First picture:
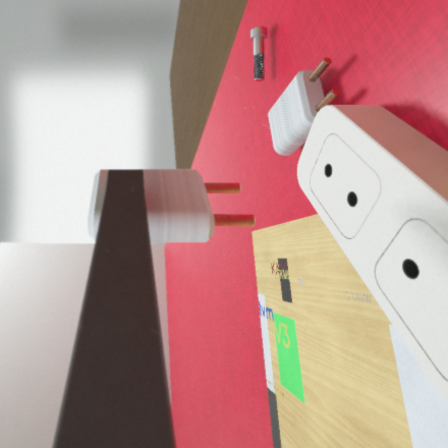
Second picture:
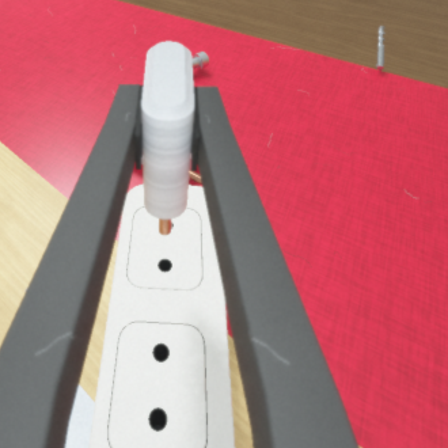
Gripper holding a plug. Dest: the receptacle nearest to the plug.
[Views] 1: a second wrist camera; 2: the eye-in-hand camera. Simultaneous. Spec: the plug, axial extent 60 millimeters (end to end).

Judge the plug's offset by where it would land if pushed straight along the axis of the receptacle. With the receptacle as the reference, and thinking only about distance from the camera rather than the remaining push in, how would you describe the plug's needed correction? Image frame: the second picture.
Further from the camera
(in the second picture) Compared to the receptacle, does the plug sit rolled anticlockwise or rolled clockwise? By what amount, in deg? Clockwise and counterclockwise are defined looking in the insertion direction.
1° anticlockwise
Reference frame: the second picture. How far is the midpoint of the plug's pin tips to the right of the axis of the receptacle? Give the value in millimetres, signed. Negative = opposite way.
-1
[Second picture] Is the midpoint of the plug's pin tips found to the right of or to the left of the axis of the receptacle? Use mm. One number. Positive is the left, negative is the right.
1
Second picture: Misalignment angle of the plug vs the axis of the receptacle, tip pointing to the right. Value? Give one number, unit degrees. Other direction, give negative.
0
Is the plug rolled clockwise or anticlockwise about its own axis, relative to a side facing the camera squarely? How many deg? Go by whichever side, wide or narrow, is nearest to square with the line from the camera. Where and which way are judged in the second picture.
0°
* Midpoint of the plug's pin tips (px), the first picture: [246, 203]
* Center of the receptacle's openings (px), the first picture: [339, 184]
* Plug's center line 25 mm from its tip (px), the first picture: [181, 203]
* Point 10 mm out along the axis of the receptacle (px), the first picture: [314, 184]
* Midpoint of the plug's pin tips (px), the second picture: [165, 207]
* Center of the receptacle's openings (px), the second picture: [165, 244]
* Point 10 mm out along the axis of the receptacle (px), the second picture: [166, 230]
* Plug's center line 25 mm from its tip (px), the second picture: [166, 158]
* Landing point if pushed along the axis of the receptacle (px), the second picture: [163, 270]
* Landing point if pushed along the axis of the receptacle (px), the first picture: [354, 203]
